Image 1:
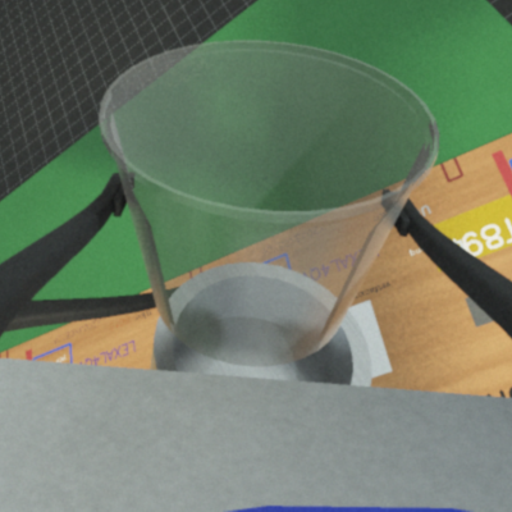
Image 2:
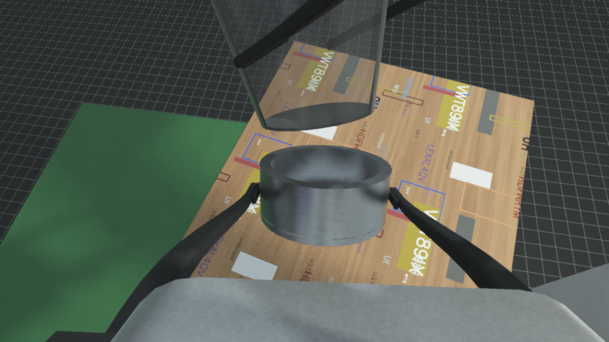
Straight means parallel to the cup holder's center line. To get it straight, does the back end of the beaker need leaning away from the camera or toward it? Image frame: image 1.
Toward the camera
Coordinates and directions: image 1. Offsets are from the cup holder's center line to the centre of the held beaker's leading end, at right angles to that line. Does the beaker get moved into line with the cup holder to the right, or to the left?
right
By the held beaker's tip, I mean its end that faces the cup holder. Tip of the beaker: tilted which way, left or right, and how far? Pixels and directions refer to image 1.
7° to the right
